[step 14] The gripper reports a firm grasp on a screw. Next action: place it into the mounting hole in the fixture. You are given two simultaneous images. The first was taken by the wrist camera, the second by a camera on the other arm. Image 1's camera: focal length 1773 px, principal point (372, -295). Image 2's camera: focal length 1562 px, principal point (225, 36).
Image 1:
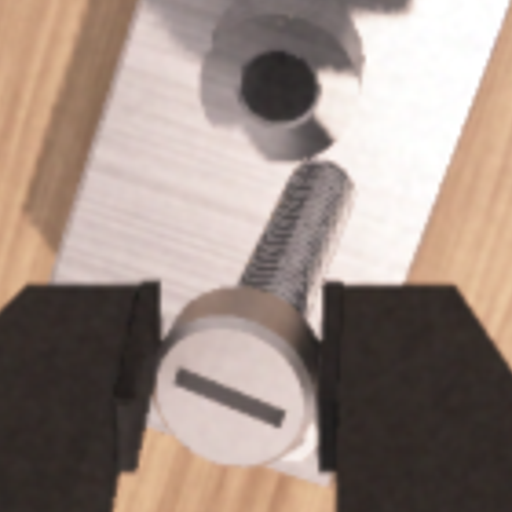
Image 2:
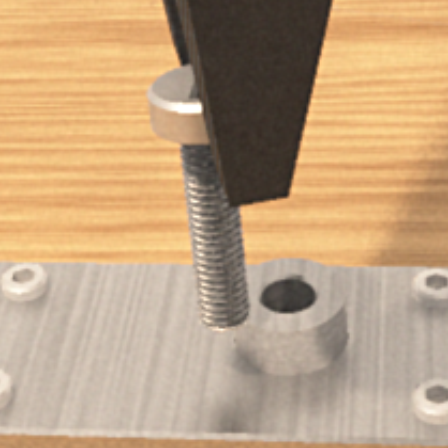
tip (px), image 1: (322, 189)
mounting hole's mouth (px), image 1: (278, 89)
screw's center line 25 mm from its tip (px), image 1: (246, 360)
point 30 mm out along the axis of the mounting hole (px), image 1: (223, 283)
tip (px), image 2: (225, 317)
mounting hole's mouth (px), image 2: (288, 293)
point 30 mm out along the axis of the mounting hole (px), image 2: (274, 73)
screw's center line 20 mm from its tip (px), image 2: (208, 161)
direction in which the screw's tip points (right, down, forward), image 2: [0.09, 0.91, 0.39]
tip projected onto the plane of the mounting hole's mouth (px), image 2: (226, 327)
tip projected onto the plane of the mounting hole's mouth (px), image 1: (323, 181)

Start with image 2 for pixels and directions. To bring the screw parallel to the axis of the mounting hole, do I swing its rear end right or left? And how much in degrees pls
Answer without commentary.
right, 1°

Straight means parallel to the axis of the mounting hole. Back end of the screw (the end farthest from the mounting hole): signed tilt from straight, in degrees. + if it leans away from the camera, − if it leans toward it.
7°

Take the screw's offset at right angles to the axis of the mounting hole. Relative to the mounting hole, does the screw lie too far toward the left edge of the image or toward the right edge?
It lies too far toward the left edge.

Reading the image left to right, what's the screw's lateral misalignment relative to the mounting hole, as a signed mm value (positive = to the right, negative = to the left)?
-7.4 mm

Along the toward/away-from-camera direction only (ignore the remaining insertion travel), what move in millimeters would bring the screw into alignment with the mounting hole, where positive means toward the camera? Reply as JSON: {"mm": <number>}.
{"mm": -5.1}
